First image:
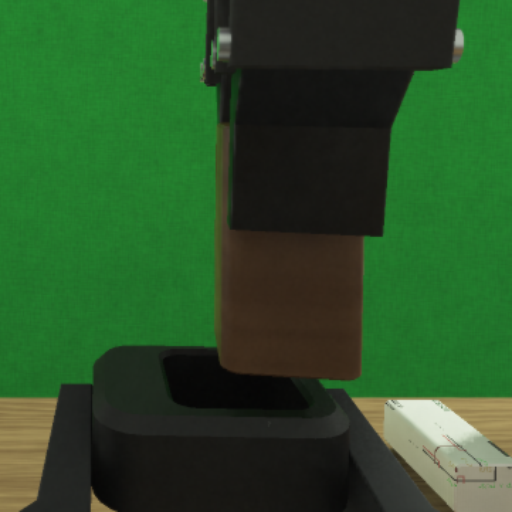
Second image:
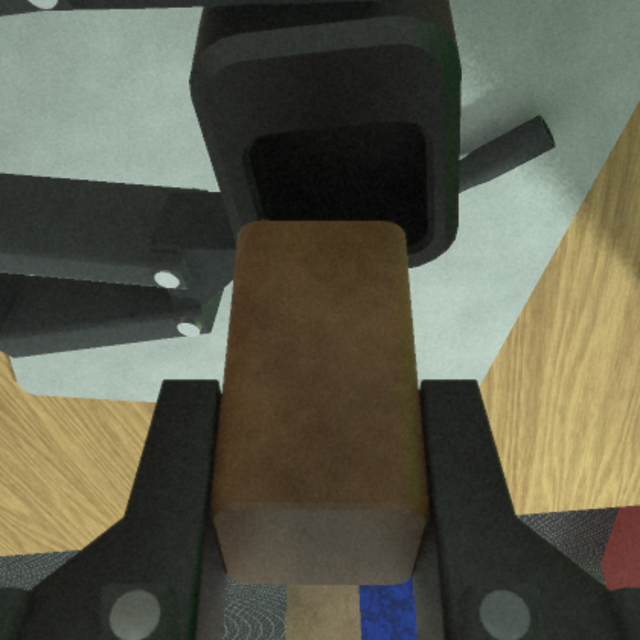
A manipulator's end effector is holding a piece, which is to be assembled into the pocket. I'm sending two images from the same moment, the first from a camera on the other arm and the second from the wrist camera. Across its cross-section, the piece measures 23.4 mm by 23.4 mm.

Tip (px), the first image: (281, 351)
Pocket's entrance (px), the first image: (230, 376)
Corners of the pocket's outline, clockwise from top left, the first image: (160, 350), (275, 352), (315, 407), (175, 405)
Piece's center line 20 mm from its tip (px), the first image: (282, 244)
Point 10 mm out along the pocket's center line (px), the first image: (231, 324)
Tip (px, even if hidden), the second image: (321, 275)
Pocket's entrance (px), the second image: (343, 199)
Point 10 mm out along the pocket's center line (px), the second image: (344, 250)
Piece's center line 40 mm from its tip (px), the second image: (319, 533)
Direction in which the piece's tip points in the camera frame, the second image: [0.01, -0.79, 0.62]
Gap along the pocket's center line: 6.7 mm
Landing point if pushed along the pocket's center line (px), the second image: (321, 242)
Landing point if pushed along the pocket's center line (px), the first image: (280, 386)
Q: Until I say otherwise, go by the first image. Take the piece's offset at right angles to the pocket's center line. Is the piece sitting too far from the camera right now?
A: No
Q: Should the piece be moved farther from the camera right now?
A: Yes
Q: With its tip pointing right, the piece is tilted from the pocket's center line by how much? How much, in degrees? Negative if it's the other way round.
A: +1
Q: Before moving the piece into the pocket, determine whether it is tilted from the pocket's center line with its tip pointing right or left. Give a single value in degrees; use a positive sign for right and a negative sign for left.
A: +1
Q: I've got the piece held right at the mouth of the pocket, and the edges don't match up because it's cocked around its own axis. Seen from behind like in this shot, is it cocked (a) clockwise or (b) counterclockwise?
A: a
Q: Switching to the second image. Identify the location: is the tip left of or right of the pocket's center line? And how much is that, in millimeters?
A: Left, 3.3 mm
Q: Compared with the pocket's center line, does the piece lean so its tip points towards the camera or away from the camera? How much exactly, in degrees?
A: Away, 1°
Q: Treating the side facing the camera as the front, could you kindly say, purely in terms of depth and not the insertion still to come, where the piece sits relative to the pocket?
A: Behind it
